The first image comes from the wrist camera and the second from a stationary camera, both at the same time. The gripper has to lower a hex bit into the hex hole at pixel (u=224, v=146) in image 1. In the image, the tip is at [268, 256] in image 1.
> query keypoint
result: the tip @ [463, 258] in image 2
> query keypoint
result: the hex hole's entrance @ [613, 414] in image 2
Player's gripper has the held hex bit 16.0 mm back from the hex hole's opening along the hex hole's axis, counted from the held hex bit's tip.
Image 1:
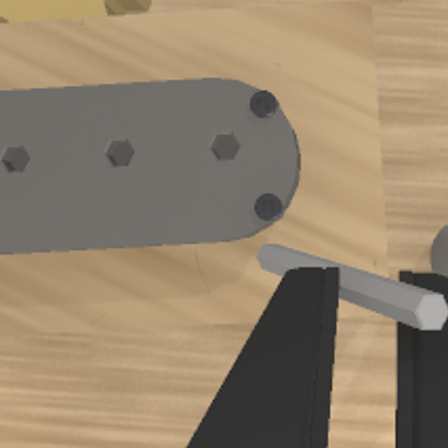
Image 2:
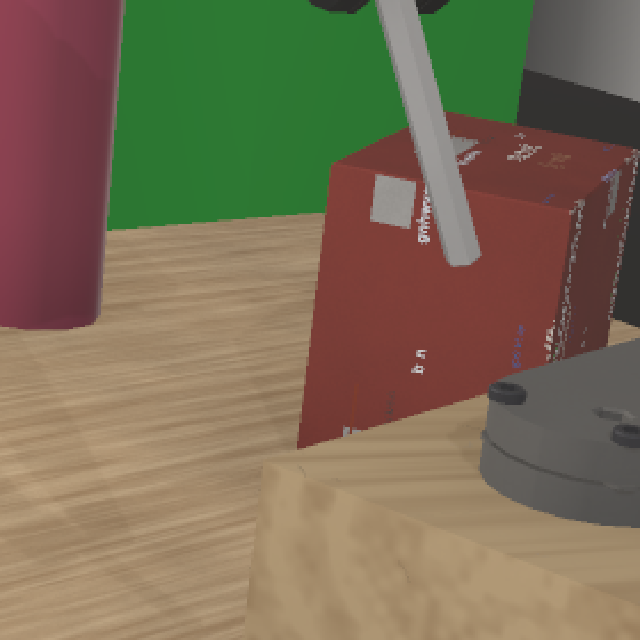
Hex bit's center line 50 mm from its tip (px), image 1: [416, 306]
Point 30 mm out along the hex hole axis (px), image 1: [196, 126]
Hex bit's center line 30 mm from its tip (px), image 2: [404, 38]
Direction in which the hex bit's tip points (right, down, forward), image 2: [0.17, 0.79, 0.58]
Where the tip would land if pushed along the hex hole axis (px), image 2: [446, 380]
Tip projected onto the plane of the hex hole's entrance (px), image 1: [277, 255]

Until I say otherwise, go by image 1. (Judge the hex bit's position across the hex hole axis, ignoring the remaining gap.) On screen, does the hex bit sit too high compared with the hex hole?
No

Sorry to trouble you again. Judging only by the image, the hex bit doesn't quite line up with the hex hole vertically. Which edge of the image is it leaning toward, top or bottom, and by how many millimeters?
Bottom, 19.4 mm

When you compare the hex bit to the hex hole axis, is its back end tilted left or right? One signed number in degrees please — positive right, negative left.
26

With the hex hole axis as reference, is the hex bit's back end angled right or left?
Right

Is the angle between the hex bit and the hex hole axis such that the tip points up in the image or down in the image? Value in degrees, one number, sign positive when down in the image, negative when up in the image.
-6

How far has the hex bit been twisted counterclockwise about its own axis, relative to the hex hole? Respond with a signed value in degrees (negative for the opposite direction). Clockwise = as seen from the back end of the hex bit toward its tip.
-6

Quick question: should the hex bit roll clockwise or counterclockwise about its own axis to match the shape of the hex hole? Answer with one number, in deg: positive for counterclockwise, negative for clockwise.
6
